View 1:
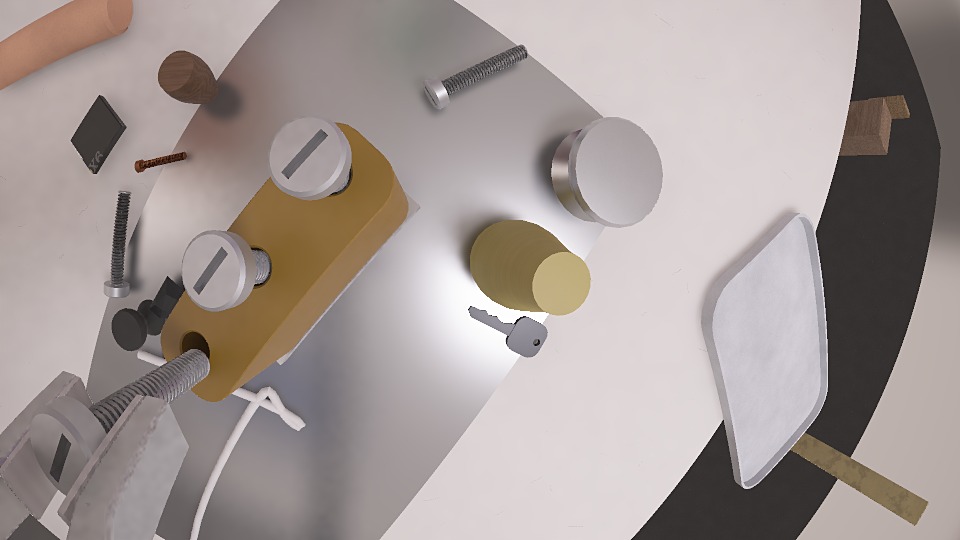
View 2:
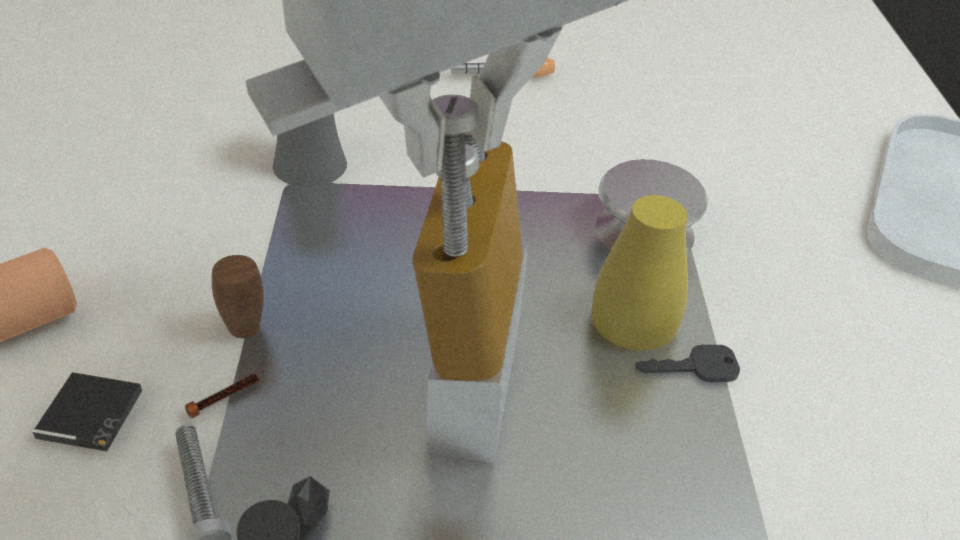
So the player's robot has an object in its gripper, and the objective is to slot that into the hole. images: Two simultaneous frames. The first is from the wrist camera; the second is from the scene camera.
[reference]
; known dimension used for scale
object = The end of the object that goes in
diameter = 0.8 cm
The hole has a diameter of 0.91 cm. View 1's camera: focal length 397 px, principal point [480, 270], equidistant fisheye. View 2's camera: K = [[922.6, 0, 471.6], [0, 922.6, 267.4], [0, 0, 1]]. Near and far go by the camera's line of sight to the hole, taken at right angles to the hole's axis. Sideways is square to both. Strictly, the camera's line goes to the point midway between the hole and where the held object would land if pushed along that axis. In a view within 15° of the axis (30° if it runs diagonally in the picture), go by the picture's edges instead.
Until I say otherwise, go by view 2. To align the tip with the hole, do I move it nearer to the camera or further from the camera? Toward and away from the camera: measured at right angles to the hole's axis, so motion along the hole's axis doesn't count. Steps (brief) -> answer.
View 2: tip at [455, 249], hole at [447, 251]
View 1: tip at [197, 363], hole at [194, 349]
Let g be the gap along the axis, d the offset away from view 2's camera, and s the offset to the right in view 2
s ≈ 2.8 mm
In view 2 it looks 0.2 mm out along the axis: 0.78 g + 0.63 d = 0.2
In view 1 it looks 0.7 mm out along the axis: 0.61 g - 0.59 d - 0.53 s = 0.7
Solving: g = 1.8 mm, d = -1.9 mm
Answer: Further
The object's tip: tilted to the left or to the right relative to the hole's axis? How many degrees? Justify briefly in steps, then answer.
Tip at [455, 249]
50 mm back along its center line: [451, 112]
If it were straight, that would be at [434, 117]
The difference has a component of 18.0 px to the right
At about 3.42 px/mm, that's 18.0 / 3.42 = 5.3 mm
Its back end leans asin(5.3 / 50) = 6° that way, so its tip points to the left
Answer: 6° left
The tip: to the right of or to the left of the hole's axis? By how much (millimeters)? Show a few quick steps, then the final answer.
Tip at [455, 249], hole at [447, 251]
Gap along the axis ≈ 1.8 mm
Pushed straight in, it lands at [456, 253]
Its miss has a component of 8.7 px to the right
Scale that way ≈ 3.05 px/mm
Offset = 8.7 / 3.05 = 2.9 mm
Answer: 2.9 mm right
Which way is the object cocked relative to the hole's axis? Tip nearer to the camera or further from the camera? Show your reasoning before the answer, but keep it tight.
If it were straight, the object would be seen about 51° from end-on
It's seen about 54° from end-on
Its back end leans 54 - 51 = 3° further from the camera, so its tip points nearer to the camera
Answer: Nearer
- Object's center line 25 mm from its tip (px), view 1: [146, 397]
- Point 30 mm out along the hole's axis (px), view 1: [117, 384]
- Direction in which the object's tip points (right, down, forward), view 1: [-0.23, -0.06, 0.97]
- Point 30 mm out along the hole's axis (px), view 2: [434, 176]
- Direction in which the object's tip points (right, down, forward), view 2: [0.01, 0.80, 0.61]
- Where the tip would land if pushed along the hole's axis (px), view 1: [200, 361]
